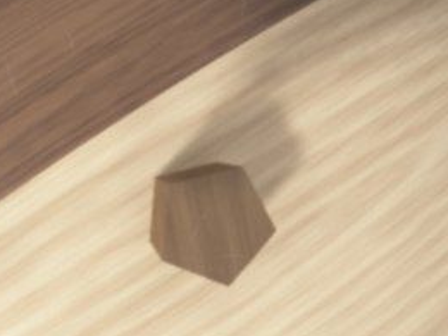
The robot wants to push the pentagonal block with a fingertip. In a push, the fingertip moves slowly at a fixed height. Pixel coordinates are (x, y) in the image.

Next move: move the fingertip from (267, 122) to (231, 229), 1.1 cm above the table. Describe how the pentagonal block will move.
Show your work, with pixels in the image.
In the image, it goes mostly down.
The center of mass is at (205, 218). Projected to the push's height, it's at (201, 216).
The push's line passes right of the center of mass.
Pushing down, right of the center of mass, turns it clockwise.
Answer: It slides, and turns clockwise by about 30° (seen from above).
